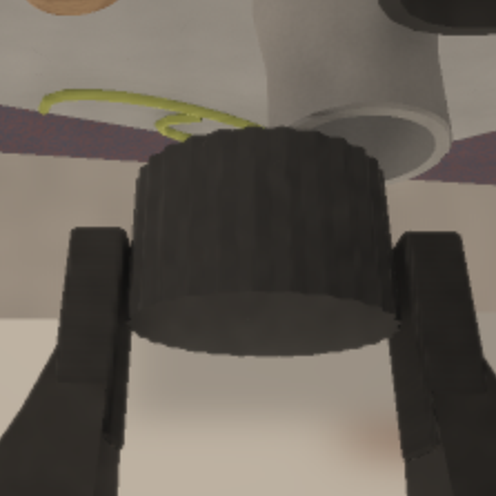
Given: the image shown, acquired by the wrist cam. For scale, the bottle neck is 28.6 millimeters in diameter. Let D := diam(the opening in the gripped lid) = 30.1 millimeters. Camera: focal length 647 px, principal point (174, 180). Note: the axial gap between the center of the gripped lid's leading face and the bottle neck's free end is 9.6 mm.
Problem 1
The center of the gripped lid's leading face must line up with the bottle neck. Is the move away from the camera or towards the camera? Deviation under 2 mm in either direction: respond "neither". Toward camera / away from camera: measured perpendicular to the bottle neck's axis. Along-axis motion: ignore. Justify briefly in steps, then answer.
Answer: Leading end at (257, 188), bottle neck at (358, 153)
Gap along the axis ≈ 9.6 mm
Pushed straight on, it lands at (256, 132)
Its miss has a component of 28.7 px towards the camera
Scale that way ≈ 3.11 px/mm
Offset = 28.7 / 3.11 = 9.2 mm
Final answer: Away
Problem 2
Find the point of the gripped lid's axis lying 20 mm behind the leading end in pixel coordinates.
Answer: (260, 323)
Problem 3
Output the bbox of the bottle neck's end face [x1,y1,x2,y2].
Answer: [273, 107, 449, 190]
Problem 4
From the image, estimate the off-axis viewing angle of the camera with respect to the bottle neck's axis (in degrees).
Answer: 62°
